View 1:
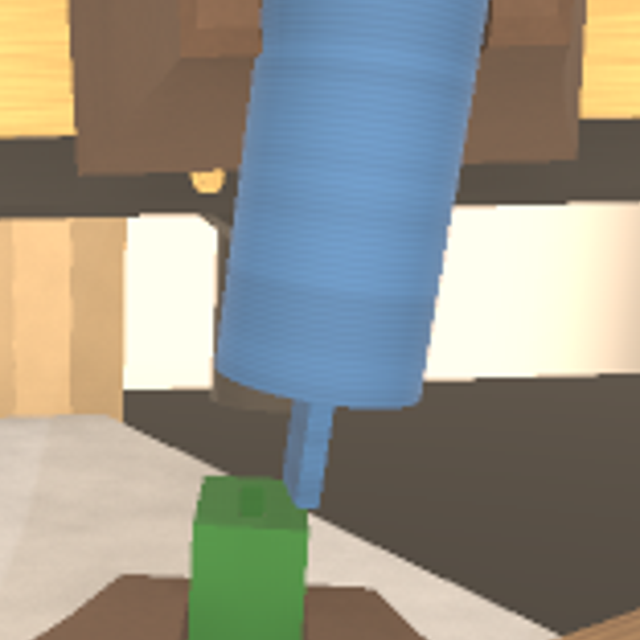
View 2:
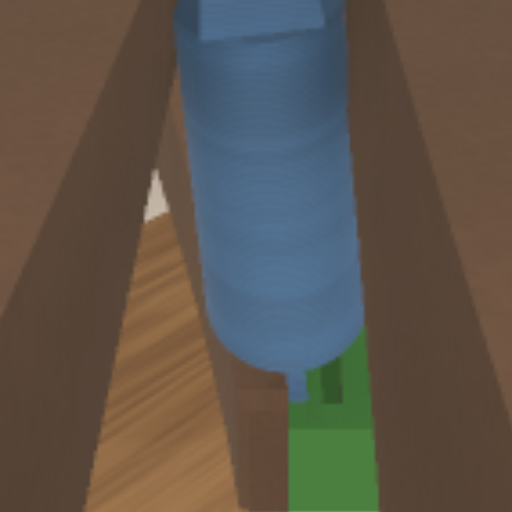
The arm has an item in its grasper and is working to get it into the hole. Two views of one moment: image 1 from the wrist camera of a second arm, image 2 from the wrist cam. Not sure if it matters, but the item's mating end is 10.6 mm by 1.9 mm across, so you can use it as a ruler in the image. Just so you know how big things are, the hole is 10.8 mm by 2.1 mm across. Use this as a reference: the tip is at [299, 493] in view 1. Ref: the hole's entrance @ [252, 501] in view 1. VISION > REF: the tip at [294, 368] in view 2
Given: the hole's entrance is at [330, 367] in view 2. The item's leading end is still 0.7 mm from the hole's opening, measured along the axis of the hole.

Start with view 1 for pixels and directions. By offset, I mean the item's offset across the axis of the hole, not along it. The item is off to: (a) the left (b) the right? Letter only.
b

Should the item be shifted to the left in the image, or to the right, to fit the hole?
It should be shifted to the left.

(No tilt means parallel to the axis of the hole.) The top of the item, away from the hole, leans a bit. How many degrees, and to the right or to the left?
4° to the right

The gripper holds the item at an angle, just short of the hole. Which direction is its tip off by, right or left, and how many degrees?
Left, 4 degrees

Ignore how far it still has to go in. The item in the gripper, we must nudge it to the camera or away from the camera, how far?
To the camera, 1.1 mm.

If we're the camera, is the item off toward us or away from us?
away from us

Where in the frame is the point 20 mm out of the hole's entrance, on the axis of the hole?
[266, 256]

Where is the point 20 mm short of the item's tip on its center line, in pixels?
[335, 251]

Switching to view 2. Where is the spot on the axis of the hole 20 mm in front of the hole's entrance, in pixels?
[331, 205]

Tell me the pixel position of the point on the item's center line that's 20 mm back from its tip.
[277, 205]

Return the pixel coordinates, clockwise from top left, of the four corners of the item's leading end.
[281, 339], [297, 337], [307, 400], [290, 402]

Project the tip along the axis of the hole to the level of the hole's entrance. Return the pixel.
[294, 373]

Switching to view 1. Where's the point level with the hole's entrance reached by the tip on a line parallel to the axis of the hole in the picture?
[298, 500]

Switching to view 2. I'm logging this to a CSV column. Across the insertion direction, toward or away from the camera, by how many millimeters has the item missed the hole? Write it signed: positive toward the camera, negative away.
1.1

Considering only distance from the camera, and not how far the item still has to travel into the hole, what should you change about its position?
Move it farther from the camera

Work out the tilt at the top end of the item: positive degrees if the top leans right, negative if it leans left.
-4°
